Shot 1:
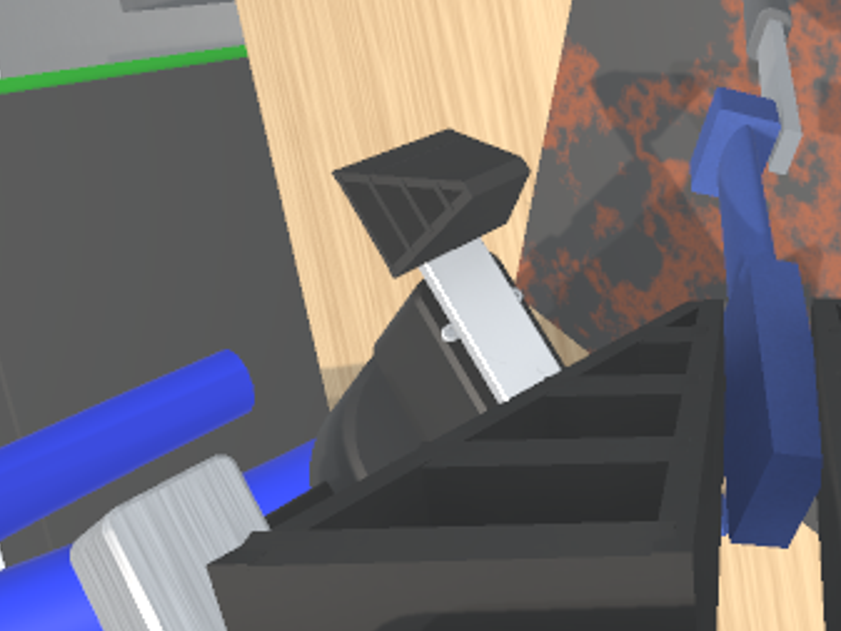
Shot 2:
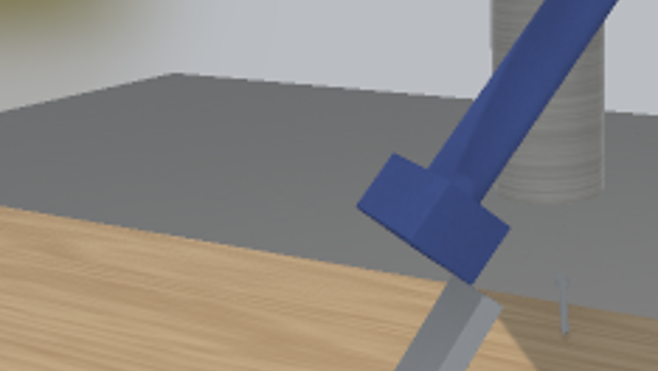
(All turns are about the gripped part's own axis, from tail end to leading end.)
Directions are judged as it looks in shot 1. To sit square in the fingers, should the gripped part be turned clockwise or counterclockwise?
counterclockwise
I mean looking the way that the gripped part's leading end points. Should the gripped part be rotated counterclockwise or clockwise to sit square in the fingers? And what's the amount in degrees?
counterclockwise, 19°
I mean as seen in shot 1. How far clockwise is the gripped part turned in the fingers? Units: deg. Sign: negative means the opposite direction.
19
